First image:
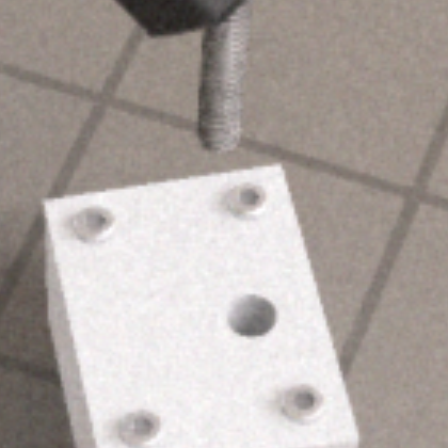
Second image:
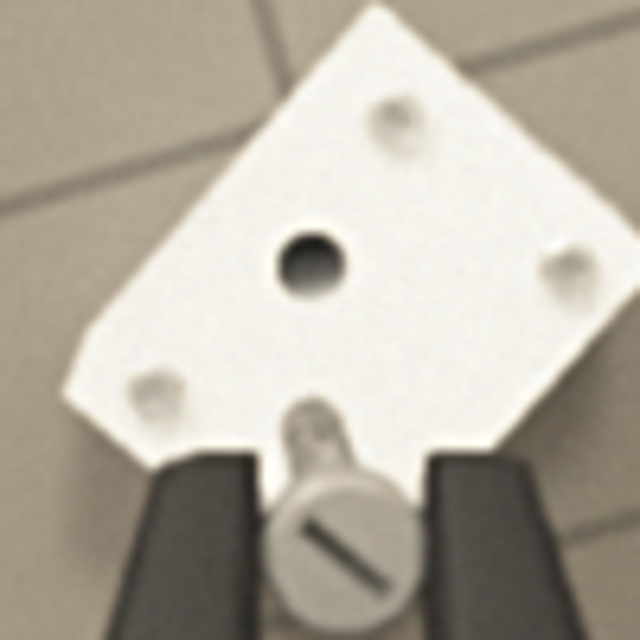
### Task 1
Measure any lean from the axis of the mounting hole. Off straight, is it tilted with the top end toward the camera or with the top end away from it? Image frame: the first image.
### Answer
Top toward

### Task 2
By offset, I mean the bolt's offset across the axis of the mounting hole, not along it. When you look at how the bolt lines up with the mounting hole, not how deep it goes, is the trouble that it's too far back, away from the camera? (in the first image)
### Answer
Yes

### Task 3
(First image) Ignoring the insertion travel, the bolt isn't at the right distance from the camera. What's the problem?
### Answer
It's too far from the camera.

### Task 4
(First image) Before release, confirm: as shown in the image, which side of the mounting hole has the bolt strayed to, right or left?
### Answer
Left
